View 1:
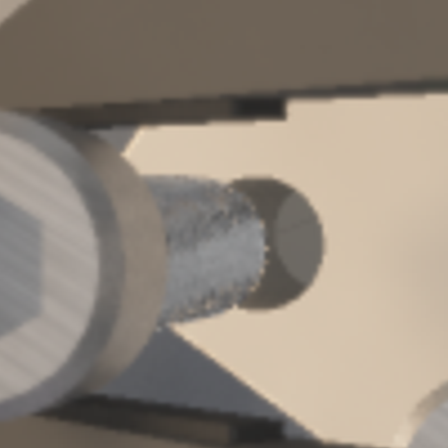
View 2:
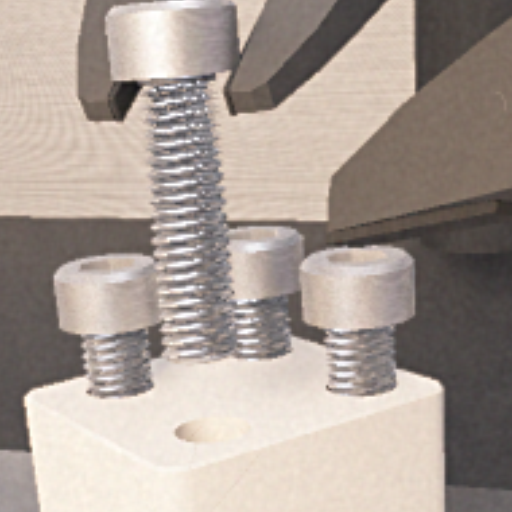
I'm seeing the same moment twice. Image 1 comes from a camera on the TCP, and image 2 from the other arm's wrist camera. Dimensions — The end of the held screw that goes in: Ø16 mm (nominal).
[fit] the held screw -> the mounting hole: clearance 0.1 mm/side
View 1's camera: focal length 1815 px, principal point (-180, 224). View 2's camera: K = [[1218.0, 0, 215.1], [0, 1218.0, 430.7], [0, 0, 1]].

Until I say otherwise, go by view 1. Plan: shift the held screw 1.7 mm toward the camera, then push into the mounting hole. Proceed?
Not yet. Tilt the held screw's tail end 2° away from the camera, pivoting on its tip. Then make that move, and push it straight in.
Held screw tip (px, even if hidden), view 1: (199, 247)
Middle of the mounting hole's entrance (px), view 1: (256, 243)
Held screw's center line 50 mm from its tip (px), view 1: (46, 259)
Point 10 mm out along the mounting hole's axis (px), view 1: (232, 246)
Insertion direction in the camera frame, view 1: [0.48, -0.03, 0.87]
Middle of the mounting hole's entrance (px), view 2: (211, 429)
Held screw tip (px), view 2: (201, 355)
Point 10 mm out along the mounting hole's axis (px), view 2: (207, 384)
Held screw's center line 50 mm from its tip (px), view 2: (179, 103)
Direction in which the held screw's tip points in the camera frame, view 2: [0.08, 0.95, 0.30]
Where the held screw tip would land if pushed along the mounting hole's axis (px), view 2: (207, 432)
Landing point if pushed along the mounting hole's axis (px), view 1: (242, 242)
